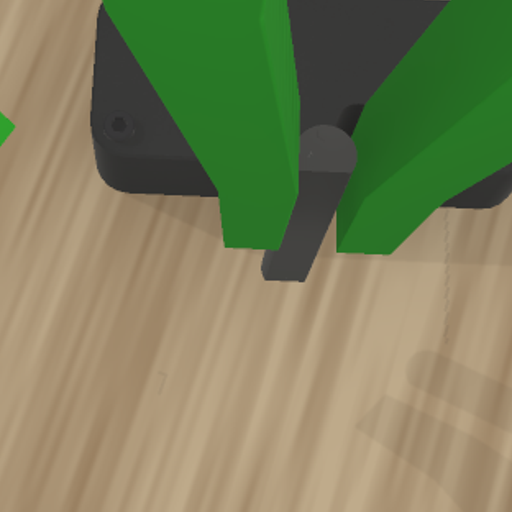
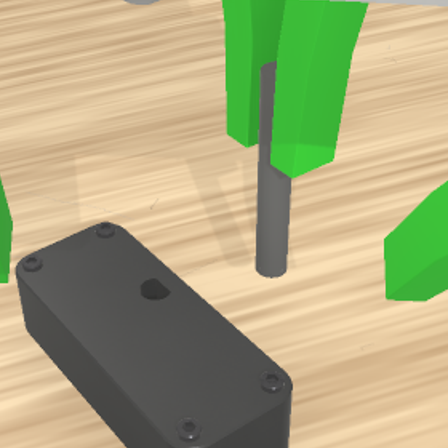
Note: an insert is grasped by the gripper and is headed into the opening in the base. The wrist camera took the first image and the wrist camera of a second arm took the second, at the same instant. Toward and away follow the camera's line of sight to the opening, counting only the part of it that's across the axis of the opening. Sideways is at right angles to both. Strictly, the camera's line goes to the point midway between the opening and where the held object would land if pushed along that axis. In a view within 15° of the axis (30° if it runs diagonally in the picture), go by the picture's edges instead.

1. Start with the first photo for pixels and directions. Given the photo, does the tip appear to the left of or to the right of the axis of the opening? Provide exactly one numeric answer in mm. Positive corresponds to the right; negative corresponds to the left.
-3
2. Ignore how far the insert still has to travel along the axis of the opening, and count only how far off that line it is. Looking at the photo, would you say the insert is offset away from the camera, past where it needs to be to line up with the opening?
No
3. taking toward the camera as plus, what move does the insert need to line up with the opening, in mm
-31 mm
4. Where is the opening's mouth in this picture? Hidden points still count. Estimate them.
[359, 125]
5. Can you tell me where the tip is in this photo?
[284, 268]
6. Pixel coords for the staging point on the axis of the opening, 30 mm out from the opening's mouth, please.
[386, 58]
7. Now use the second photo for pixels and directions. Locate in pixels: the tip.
[271, 267]
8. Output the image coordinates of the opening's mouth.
[155, 289]
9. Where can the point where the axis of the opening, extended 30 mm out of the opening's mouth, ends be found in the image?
[149, 197]
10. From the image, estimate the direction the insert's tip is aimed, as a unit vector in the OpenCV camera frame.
[0.06, 0.77, 0.63]
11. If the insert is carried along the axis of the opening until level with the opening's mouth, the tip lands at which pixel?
[271, 272]
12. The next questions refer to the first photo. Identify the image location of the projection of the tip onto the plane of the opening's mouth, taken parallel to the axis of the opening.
[284, 270]
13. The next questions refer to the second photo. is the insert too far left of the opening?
no
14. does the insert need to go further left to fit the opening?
yes
